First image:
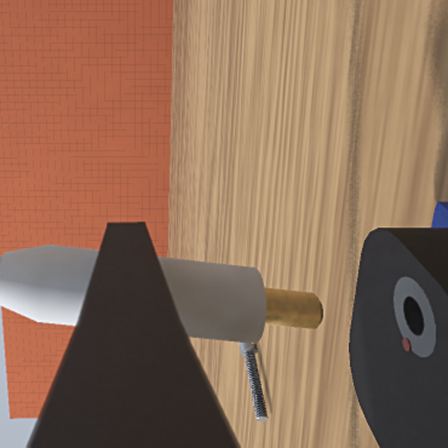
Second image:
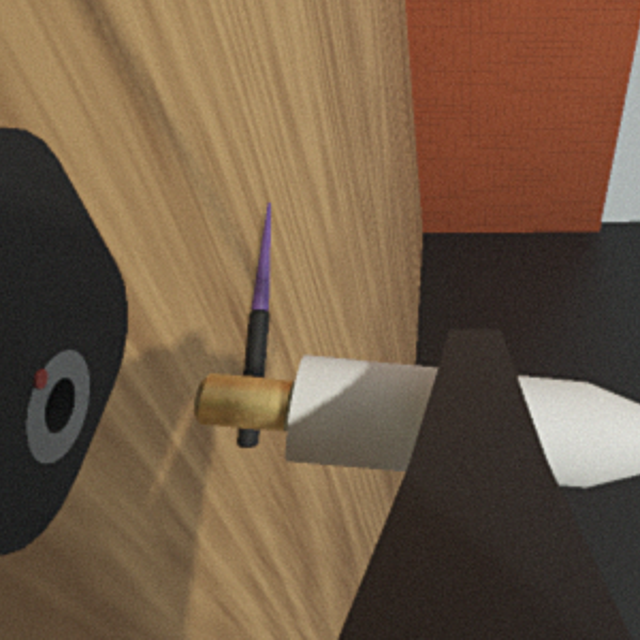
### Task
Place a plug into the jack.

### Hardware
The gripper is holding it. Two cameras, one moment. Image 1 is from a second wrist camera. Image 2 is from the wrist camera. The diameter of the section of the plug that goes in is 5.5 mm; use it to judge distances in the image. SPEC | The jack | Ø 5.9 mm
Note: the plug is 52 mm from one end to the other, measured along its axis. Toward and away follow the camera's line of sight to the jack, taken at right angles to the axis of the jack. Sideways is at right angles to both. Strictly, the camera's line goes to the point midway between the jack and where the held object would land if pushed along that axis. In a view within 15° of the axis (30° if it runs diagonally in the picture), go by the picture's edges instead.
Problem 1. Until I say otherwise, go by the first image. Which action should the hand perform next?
Tilt the plug's back end 5.5° toward the bottom of the picture and 7.0° to the far side, pivoting on its tip. Move the plug 0.8 mm toward the bottom of the picture and 0.5 mm to the near side. Then guide it straight in.
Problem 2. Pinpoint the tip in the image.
(317, 311)
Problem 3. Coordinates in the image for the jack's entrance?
(413, 315)
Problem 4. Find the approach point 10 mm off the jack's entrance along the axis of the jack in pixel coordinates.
(352, 316)
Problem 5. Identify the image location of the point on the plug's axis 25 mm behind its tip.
(169, 295)
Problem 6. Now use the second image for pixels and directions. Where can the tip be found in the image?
(199, 397)
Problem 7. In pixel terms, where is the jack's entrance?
(60, 405)
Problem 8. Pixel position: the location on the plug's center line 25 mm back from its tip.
(416, 417)
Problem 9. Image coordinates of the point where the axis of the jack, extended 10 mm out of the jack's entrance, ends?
(148, 404)
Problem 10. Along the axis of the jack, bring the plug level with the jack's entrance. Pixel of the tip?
(64, 398)
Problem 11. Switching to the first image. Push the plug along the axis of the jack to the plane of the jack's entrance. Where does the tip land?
(410, 310)
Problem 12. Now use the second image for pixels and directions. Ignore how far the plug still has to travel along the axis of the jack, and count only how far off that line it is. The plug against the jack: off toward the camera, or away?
away
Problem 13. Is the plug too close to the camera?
No.
